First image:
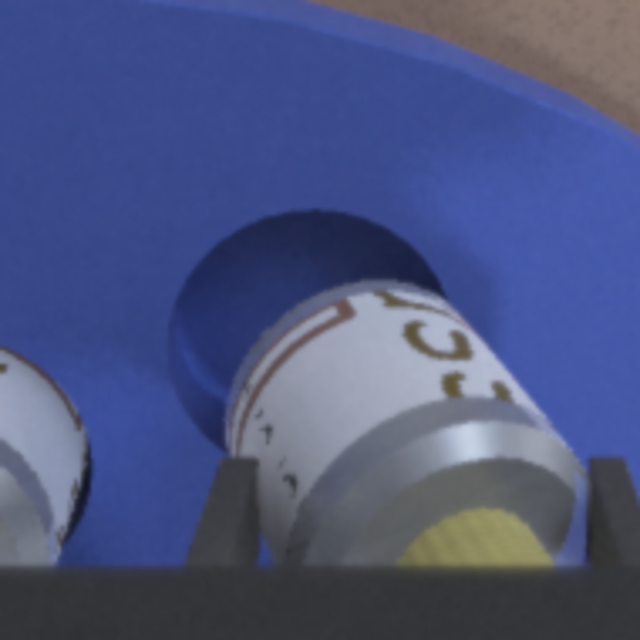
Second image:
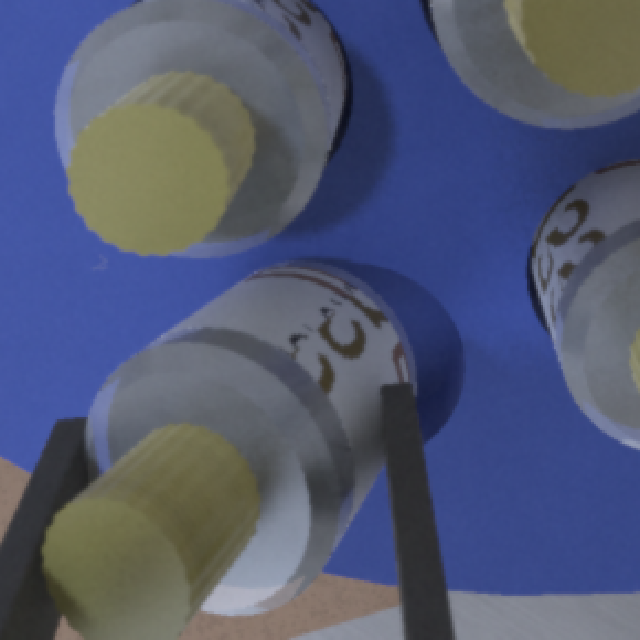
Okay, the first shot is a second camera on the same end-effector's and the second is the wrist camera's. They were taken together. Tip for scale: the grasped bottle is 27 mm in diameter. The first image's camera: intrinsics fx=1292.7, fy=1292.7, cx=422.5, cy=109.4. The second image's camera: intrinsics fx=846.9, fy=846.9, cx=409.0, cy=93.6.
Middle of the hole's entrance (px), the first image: (312, 346)
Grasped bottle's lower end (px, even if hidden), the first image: (350, 391)
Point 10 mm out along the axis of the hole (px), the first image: (314, 388)
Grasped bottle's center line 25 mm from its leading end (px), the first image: (444, 545)
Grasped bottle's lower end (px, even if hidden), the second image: (317, 361)
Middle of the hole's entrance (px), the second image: (350, 368)
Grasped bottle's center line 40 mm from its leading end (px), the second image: (122, 569)
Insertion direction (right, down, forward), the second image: [0.01, -0.24, 0.97]
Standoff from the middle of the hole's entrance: 4 mm
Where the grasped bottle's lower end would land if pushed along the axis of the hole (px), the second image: (320, 345)
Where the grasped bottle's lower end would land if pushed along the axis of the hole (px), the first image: (348, 376)
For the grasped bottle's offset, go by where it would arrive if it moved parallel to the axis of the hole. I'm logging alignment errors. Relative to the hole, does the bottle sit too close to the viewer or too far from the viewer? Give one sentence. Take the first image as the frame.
It sits too far from the viewer.
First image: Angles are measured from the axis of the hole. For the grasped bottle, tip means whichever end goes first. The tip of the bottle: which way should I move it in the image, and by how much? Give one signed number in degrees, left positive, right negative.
-15°
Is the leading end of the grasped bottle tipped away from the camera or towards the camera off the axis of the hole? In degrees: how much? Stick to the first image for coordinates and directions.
Towards, 9°
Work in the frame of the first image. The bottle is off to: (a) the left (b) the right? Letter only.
b
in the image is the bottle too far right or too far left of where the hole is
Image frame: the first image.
too far right
